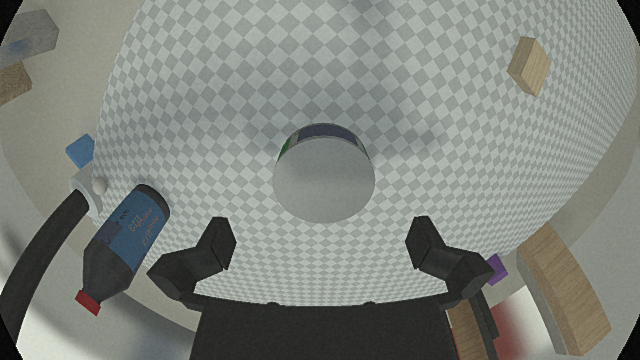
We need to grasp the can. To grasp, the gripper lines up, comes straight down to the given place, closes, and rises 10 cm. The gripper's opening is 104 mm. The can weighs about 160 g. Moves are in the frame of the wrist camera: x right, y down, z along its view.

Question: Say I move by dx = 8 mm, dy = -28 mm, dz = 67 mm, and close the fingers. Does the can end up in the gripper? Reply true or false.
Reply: true

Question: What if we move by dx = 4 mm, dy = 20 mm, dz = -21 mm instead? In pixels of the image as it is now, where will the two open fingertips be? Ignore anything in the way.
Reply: (228, 276) and (427, 273)

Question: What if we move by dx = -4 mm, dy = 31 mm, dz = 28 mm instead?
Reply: (245, 262) and (386, 262)

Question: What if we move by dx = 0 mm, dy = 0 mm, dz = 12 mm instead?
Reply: (239, 226) and (401, 225)

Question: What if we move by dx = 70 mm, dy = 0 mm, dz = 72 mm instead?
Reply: (341, 213) and (443, 209)
